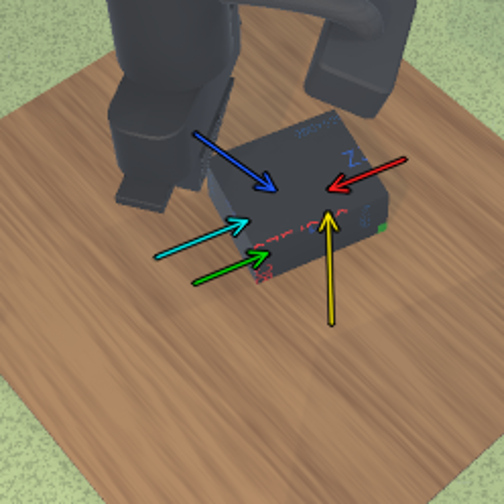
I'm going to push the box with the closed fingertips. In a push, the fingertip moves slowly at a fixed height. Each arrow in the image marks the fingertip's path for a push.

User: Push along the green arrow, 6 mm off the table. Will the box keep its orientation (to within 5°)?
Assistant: No.
